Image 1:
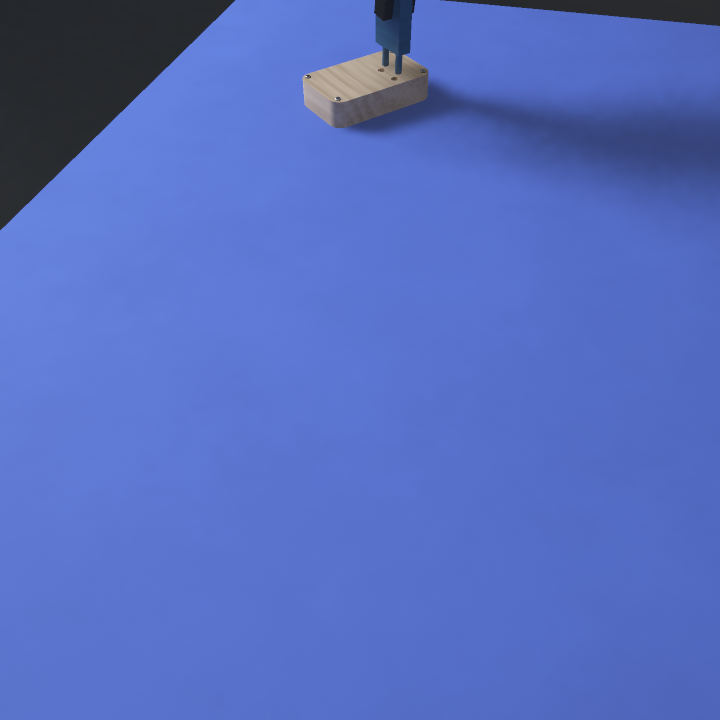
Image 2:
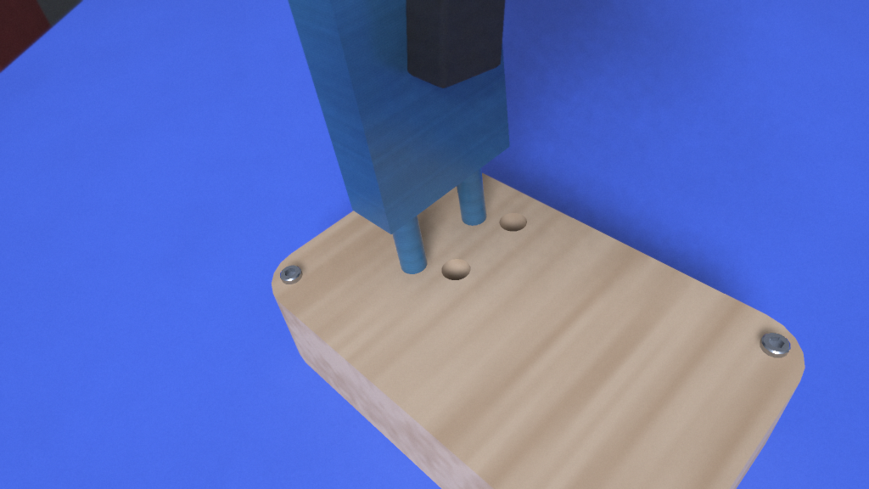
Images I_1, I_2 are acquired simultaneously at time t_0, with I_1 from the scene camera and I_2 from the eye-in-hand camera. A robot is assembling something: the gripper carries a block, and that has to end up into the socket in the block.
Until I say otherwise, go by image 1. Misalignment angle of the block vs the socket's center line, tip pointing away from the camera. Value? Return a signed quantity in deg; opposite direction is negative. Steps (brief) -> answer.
If it were straight, the block would be seen about 65° from end-on
It's seen about 67° from end-on
Its tail end leans 67 - 65 = 2° farther from the camera, so its tip points closer to the camera
=> -2

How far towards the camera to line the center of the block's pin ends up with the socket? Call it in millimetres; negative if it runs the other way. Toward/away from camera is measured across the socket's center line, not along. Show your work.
Image 1: tip at (391, 69), socket at (388, 74)
Image 2: tip at (445, 242), socket at (485, 245)
Let g be the gap along the axis, d the offset away from image 1's camera, and s the offset to the right in image 1
s ≈ 2.6 mm
In image 1 it looks 3.6 mm out along the axis: 0.9 g + 0.43 d = 3.6
In image 2 it looks -7.9 mm across the axis (right is positive): -0.98 d - 0.18 s = -7.9
Solving: g = 0.4 mm, d = 7.6 mm
=> 7.6

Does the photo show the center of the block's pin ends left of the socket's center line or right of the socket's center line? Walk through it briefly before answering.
Tip at (391, 69), socket at (388, 74)
Gap along the axis ≈ 0.4 mm
Pushed straight in, it lands at (391, 69)
Its miss has a component of 3.5 px right
Scale that way ≈ 1.34 px/mm
Offset = 3.5 / 1.34 = 2.6 mm
=> right

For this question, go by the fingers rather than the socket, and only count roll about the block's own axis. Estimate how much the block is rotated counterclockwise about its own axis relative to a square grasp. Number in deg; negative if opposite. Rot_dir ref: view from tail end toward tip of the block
0

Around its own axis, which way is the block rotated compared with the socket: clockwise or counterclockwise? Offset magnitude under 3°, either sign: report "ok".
ok

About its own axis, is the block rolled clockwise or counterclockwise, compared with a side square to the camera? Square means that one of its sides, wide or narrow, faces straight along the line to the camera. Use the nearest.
counterclockwise
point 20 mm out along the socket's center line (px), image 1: (388, 47)
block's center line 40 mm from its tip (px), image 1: (393, 13)
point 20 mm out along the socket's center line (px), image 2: (480, 163)
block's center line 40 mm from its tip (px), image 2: (411, 56)
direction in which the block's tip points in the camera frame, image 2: [0.14, 0.72, 0.68]
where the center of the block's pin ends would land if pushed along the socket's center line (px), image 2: (445, 243)

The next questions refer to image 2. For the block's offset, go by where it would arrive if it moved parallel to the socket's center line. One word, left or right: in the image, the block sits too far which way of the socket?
left
